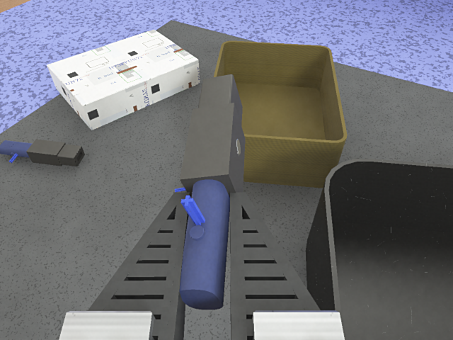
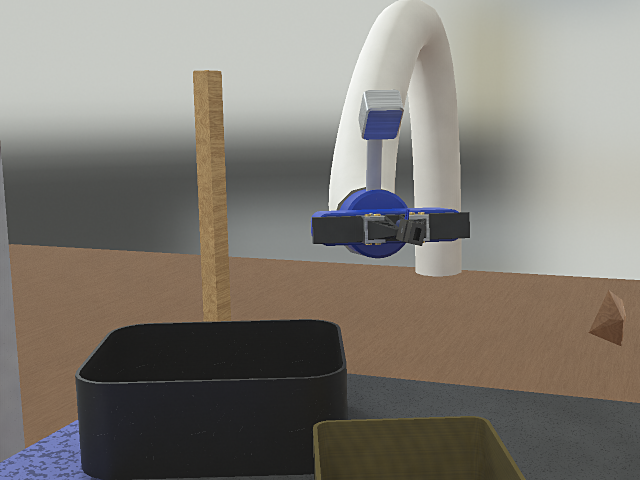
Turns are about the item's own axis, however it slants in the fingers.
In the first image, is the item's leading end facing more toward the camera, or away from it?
away
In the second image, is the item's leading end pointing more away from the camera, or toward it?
toward
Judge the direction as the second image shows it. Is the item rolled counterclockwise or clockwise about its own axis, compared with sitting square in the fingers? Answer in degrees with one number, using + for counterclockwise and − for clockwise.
-14
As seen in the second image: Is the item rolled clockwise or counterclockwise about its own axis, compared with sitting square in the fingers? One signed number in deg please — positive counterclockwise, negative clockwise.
-14
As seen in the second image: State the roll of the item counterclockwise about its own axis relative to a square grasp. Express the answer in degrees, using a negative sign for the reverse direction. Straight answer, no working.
-14
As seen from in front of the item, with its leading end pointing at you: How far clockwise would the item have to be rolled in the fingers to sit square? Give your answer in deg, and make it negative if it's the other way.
-14
